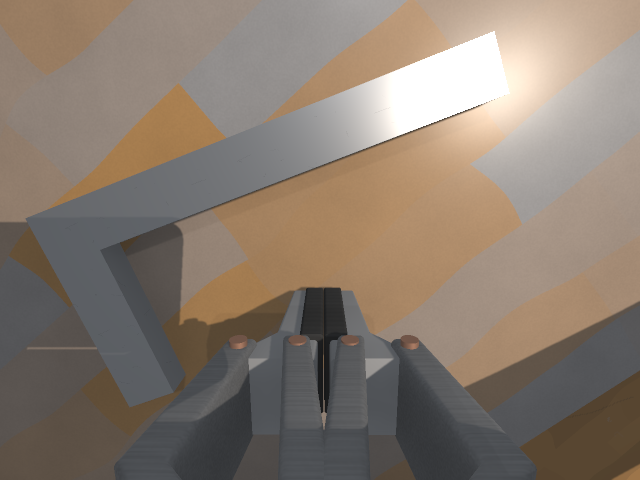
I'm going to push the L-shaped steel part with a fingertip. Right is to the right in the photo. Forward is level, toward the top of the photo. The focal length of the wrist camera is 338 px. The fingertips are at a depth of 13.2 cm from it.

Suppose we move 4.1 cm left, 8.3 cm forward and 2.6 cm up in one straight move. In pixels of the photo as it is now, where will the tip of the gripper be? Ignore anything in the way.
(171, 66)

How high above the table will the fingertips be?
3.1 cm

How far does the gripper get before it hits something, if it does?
All the way
